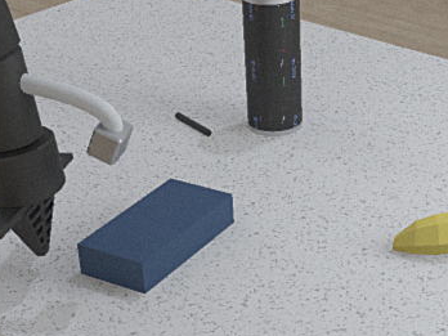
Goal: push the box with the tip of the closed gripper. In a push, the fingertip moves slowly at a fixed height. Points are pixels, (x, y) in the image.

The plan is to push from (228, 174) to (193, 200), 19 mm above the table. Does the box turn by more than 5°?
No
